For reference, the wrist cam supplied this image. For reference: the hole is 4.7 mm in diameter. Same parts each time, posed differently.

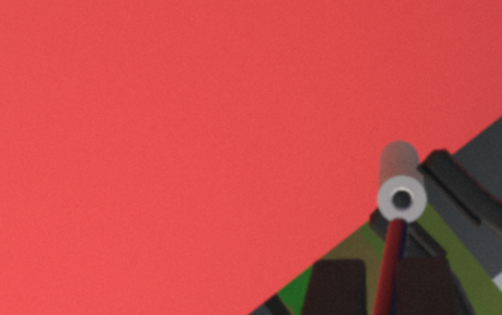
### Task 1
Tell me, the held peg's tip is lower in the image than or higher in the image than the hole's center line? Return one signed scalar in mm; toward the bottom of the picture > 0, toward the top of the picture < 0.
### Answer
+1.0
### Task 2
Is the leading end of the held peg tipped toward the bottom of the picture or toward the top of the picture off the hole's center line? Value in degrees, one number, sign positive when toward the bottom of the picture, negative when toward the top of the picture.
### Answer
-3
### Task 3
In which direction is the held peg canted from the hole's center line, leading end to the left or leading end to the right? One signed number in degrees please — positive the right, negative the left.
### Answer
+3
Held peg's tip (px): (398, 227)
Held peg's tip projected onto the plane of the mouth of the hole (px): (397, 203)

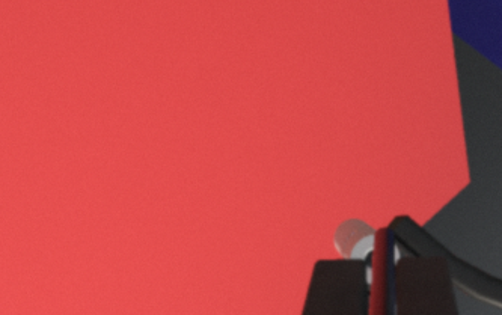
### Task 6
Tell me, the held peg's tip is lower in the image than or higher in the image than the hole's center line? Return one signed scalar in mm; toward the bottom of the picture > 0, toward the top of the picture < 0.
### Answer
-6.7
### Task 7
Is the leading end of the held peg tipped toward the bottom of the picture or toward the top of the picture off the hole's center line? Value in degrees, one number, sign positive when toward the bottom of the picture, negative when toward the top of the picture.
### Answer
-10
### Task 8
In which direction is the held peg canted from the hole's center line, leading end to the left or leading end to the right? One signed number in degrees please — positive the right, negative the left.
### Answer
+7
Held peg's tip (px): (384, 237)
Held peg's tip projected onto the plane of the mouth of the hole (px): (374, 230)

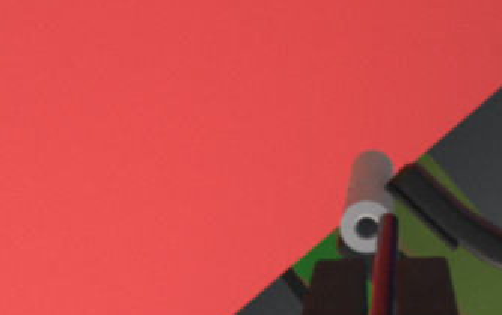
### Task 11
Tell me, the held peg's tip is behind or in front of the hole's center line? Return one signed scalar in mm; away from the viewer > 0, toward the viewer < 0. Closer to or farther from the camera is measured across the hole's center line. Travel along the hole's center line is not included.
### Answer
-1.9
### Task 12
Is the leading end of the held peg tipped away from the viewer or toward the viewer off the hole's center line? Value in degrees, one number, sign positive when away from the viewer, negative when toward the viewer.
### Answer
-2
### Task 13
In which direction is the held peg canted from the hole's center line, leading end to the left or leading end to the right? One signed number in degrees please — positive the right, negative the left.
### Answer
0
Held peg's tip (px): (388, 222)
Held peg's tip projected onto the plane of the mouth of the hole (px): (388, 220)

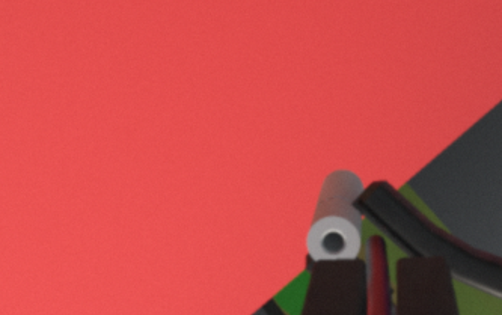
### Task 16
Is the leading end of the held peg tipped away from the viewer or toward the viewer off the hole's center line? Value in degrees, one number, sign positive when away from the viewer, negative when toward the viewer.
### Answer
+1
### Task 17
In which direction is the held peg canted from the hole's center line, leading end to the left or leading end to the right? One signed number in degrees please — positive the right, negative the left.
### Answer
-1
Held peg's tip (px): (375, 244)
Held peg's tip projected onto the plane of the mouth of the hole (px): (375, 242)

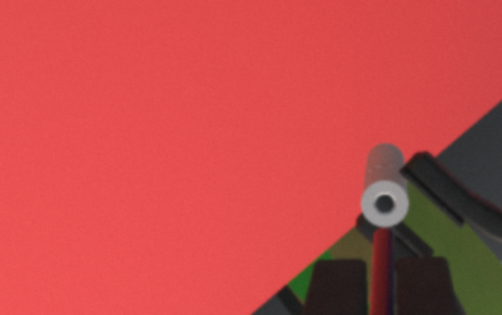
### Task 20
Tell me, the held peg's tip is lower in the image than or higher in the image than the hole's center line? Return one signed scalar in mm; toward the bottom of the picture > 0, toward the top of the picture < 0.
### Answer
0.0
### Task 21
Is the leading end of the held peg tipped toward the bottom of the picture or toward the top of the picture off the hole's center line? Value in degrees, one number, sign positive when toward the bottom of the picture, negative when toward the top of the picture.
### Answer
0
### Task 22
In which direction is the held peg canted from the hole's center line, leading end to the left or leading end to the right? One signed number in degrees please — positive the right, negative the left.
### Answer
0
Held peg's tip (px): (384, 237)
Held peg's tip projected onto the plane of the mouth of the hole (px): (384, 203)

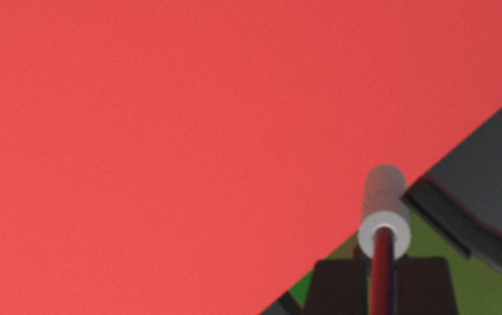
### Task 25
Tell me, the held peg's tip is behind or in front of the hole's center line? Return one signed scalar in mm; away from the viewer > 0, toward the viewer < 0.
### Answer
-1.7
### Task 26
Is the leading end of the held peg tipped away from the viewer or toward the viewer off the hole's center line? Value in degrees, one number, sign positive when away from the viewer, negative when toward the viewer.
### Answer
0
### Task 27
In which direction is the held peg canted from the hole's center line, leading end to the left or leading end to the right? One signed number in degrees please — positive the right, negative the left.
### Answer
0
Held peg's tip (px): (384, 237)
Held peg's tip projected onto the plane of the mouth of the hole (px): (384, 229)

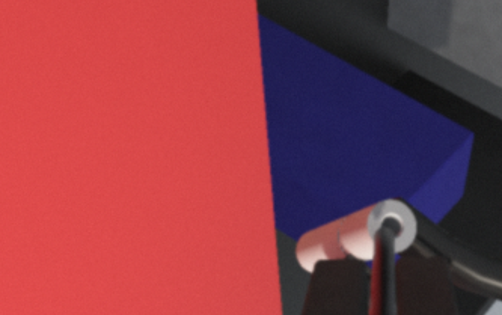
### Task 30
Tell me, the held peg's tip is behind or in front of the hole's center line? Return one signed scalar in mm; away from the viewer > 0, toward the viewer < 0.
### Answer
-3.6
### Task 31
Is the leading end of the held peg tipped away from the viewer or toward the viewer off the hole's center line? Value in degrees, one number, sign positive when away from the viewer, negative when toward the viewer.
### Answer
+29
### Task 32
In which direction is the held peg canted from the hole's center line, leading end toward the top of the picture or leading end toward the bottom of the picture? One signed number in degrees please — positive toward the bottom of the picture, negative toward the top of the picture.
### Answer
-15
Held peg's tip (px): (384, 237)
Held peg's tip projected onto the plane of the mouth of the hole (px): (379, 238)

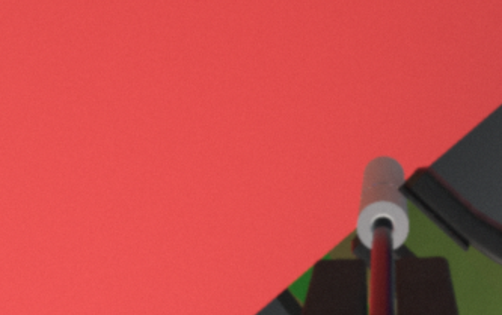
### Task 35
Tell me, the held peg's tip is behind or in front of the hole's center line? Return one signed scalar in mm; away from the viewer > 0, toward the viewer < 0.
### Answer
+0.1
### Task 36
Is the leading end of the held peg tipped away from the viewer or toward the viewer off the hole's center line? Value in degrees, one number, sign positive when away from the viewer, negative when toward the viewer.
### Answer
0
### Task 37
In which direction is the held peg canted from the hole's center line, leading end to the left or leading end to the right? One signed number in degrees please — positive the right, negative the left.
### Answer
0
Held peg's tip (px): (382, 236)
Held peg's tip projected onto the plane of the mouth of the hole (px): (382, 227)
